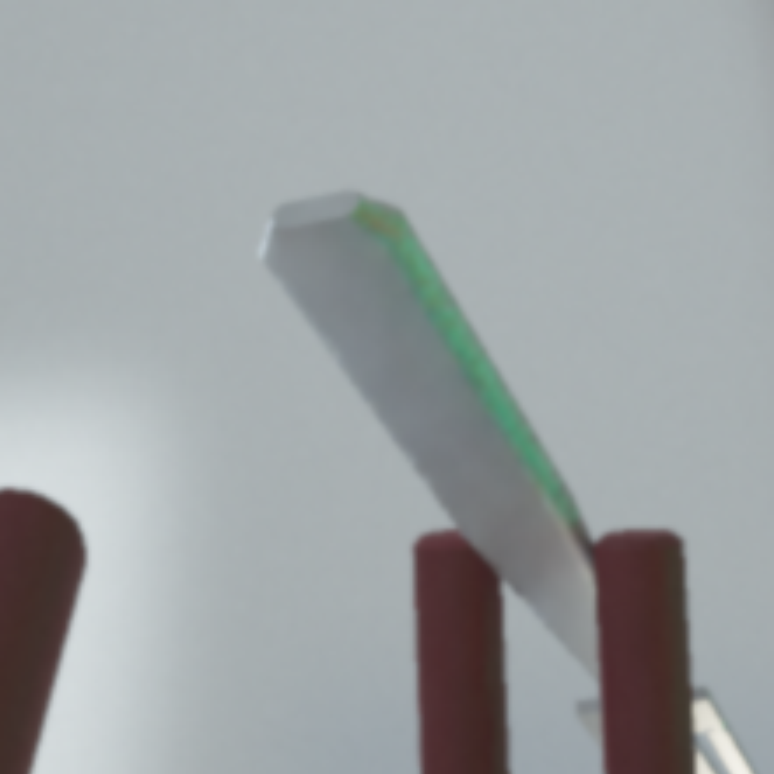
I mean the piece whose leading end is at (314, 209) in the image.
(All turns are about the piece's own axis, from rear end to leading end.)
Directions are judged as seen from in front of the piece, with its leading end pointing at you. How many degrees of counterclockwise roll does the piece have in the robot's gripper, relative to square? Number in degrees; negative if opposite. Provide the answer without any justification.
9

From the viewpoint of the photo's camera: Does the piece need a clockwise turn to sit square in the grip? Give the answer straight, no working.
yes
